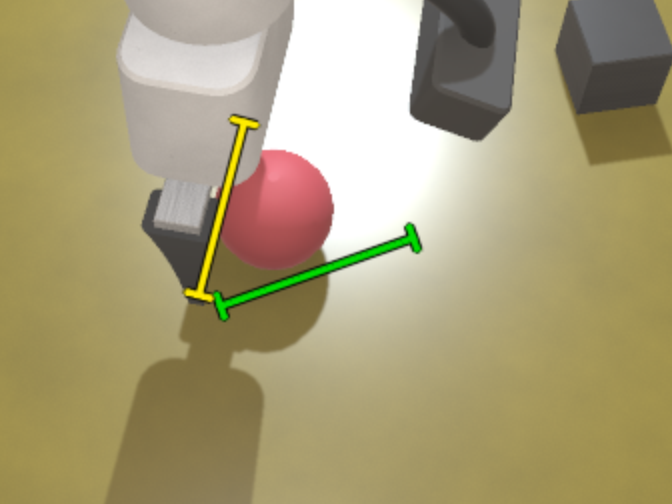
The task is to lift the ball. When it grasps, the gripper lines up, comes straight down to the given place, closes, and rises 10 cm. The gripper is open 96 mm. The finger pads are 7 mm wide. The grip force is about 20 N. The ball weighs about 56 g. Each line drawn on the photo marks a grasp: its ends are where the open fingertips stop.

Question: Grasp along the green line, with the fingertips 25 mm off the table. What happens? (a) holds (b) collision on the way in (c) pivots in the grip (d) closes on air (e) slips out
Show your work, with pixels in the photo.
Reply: Open fingertips: (220, 306) and (413, 238)
Way in: clear.
Between the pads: nothing. They close 5 mm to the side of it.
Answer: d
